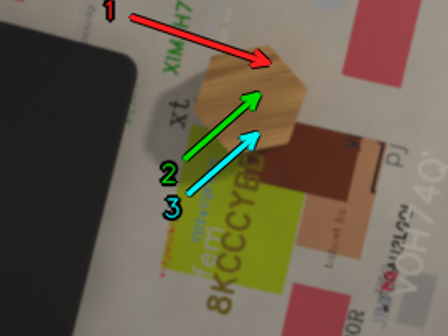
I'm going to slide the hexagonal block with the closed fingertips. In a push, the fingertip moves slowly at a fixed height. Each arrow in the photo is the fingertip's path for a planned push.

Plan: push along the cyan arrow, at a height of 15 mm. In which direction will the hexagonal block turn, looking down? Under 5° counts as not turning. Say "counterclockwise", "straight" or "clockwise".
counterclockwise
